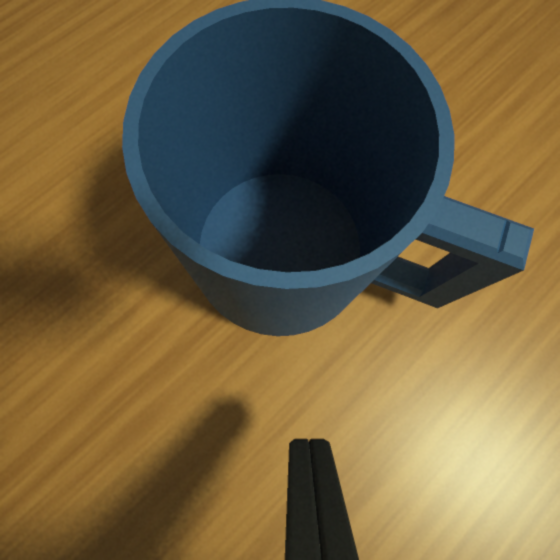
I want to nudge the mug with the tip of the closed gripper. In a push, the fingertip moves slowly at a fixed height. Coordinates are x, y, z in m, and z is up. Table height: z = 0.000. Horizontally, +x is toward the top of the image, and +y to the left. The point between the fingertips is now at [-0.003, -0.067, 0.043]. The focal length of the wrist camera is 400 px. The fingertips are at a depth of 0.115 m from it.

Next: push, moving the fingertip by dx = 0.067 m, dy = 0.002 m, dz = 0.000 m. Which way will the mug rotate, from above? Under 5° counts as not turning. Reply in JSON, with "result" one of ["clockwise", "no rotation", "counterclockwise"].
{"result": "no rotation"}
